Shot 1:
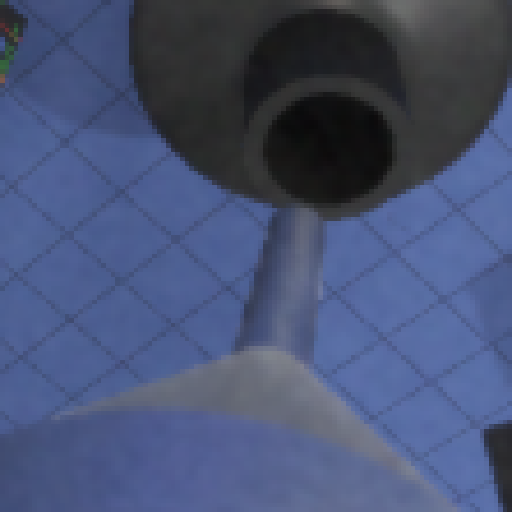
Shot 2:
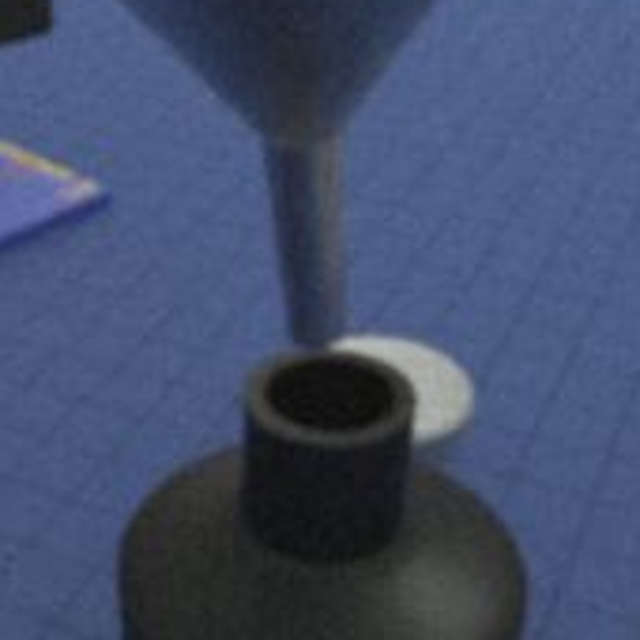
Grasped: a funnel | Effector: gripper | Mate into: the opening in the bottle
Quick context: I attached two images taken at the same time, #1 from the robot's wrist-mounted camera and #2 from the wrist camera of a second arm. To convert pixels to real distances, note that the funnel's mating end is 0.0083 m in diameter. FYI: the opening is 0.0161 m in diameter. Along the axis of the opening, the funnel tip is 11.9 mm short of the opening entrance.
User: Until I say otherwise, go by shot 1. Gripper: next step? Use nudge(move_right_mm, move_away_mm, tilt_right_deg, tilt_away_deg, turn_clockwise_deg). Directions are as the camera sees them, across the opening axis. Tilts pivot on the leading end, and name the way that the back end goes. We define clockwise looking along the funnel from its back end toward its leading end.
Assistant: nudge(4.3, -3.2, 8, -1, 0)
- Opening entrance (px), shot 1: (328, 150)
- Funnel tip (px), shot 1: (297, 229)
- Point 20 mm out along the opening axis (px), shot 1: (337, 245)
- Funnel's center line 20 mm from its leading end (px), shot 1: (274, 344)
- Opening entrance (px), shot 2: (329, 393)
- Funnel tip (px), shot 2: (317, 331)
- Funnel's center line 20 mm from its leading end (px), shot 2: (305, 175)
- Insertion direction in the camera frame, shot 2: [0.05, 0.81, 0.58]
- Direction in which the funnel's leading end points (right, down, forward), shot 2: [0.17, 0.76, 0.63]
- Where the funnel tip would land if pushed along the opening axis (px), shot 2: (312, 416)
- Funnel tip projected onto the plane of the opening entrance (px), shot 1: (295, 174)
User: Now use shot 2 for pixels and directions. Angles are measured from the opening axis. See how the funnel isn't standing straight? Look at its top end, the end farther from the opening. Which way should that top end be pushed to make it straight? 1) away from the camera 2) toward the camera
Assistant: 1
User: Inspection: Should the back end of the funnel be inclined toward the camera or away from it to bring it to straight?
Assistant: The back end should be inclined 5° away from the camera.
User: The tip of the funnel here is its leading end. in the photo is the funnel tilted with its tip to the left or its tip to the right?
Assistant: right
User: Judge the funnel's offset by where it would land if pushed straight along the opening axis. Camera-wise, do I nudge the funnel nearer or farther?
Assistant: farther
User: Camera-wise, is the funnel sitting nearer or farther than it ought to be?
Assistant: nearer
